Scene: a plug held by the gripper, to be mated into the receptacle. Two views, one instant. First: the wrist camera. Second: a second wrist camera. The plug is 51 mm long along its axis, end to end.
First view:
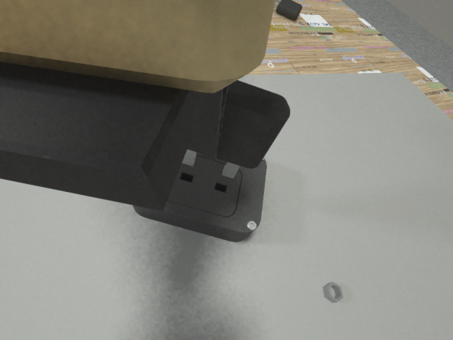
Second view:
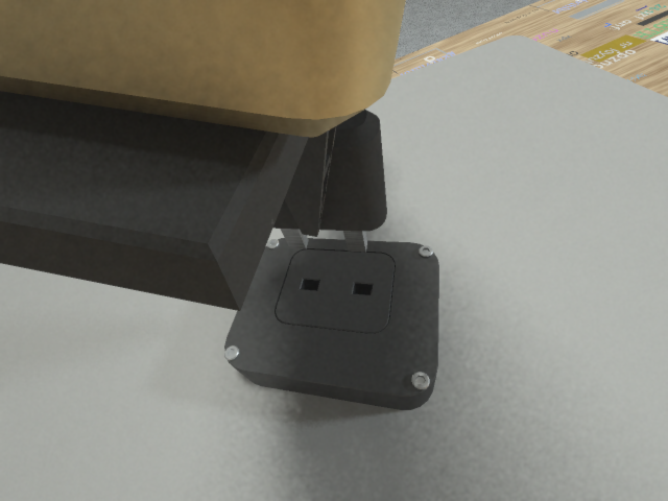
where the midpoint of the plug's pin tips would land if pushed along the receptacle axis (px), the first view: [202, 187]
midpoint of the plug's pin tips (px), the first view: [208, 168]
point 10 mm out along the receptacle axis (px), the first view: [207, 174]
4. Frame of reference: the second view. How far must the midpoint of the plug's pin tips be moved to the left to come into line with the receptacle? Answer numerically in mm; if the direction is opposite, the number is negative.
+2.0
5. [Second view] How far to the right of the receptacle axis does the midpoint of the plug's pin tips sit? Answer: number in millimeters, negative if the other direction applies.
+2.0
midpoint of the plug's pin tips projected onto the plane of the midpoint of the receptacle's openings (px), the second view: [338, 278]
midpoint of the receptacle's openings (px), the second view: [335, 286]
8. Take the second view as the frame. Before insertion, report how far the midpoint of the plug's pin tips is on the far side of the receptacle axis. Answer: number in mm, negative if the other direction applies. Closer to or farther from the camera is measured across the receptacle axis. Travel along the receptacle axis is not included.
+3.3
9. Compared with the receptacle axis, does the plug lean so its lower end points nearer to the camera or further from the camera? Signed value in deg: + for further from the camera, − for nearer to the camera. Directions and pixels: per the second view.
+2
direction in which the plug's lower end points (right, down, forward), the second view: [0.18, 0.57, 0.80]
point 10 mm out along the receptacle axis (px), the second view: [331, 272]
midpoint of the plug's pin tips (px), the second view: [328, 246]
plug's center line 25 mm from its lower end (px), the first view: [218, 136]
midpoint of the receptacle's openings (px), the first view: [204, 182]
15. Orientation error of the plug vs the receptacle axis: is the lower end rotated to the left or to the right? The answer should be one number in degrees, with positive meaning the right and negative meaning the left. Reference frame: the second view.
+1
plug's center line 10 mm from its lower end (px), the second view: [322, 229]
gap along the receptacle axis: 21.7 mm
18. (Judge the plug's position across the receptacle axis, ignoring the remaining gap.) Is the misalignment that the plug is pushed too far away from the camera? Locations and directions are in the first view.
No
